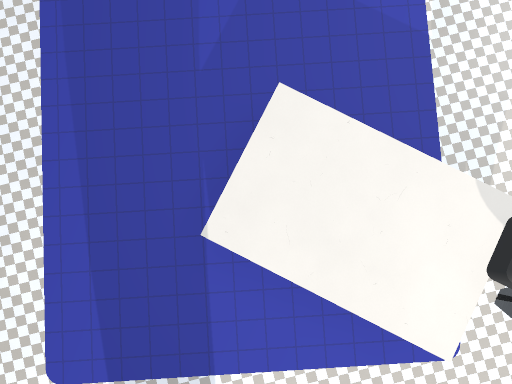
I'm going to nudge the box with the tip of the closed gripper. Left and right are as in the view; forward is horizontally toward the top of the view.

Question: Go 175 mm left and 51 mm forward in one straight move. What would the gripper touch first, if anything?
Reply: The box
